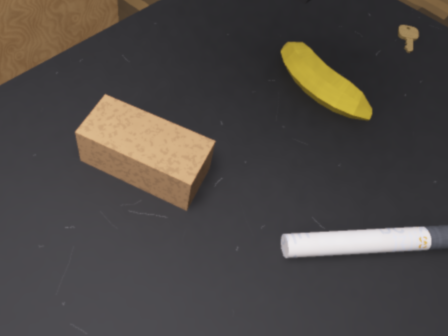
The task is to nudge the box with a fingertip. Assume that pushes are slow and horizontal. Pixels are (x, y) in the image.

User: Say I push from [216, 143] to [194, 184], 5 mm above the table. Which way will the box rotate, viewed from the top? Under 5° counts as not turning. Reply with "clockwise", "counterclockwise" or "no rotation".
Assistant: clockwise
